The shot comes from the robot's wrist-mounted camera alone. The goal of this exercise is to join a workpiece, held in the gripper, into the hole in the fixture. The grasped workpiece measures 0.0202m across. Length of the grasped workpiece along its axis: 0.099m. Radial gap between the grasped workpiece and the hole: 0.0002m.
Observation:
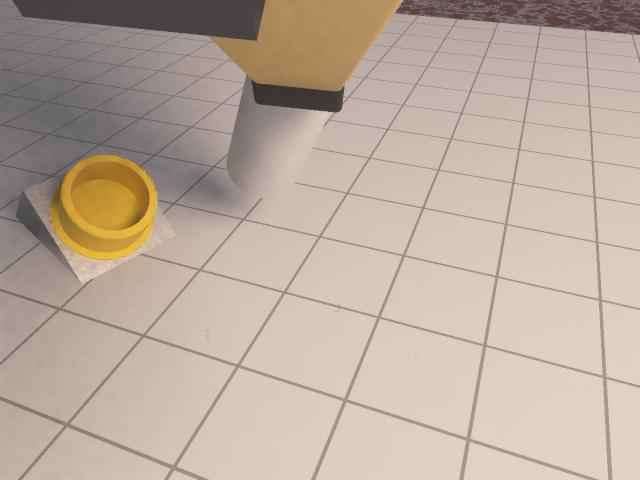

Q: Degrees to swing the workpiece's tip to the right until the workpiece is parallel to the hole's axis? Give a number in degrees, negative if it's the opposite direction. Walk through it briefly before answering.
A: Tip at (262, 165)
20 mm back along its center line: (277, 126)
If it were straight, that would be at (294, 132)
The difference has a component of 16.8 px to the left
At about 3.8 px/mm, that's 16.8 / 3.8 = 4.4 mm
Its rear end leans asin(4.4 / 20) = 13° that way, so its tip points to the right
Answer: -13
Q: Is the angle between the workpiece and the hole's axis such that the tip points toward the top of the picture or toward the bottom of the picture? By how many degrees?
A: 2 degrees down
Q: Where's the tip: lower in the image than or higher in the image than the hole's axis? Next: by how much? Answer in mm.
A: 8.5 mm higher
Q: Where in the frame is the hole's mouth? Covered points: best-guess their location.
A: (111, 195)
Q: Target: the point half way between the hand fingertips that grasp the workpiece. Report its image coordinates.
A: (309, 36)
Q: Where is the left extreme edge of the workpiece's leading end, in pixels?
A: (226, 161)
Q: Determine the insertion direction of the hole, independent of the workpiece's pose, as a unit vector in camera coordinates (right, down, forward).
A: [-0.48, 0.29, 0.83]
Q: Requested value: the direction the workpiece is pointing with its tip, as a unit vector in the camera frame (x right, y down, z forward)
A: [-0.27, 0.35, 0.90]
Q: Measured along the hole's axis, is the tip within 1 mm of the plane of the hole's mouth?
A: No
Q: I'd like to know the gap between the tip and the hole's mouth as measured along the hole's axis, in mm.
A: 21.6
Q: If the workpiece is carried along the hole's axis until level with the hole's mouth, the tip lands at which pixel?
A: (236, 193)
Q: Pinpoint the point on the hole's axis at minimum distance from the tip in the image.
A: (124, 163)
